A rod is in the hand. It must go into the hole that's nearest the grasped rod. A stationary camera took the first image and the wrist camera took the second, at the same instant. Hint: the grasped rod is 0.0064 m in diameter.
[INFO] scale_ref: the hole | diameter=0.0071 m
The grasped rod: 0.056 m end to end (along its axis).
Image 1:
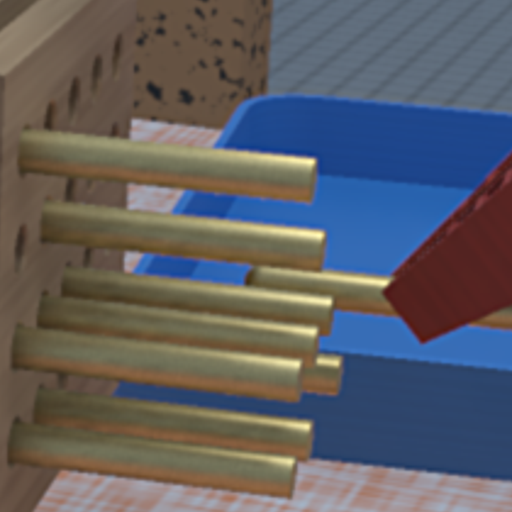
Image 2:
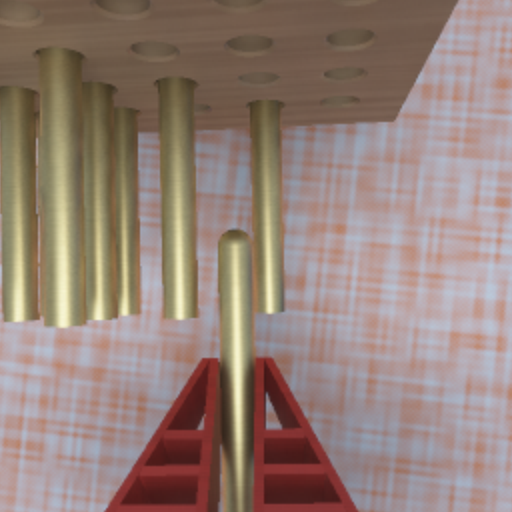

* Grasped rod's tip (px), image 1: (244, 280)
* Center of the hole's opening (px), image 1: (88, 258)
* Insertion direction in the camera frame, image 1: [-0.98, -0.10, 0.19]
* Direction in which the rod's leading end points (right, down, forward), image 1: [-0.98, -0.10, 0.19]
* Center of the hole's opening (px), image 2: (259, 80)
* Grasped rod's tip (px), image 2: (235, 229)
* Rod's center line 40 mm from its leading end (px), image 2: (239, 451)
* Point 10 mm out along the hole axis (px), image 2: (260, 135)
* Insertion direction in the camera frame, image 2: [-0.02, -1.00, 0.00]
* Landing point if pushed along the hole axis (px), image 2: (231, 80)
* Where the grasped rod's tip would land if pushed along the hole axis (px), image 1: (82, 262)
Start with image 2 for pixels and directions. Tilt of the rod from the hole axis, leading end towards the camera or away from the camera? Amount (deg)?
0 deg
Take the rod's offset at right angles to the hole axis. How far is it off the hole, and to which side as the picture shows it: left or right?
4.9 mm to the left
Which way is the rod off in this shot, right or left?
It's off to the left.
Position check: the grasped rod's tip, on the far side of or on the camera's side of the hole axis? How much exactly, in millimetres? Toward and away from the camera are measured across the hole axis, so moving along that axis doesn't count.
Camera's side, 0.3 mm
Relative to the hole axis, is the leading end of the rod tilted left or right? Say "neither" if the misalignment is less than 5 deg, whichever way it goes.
neither
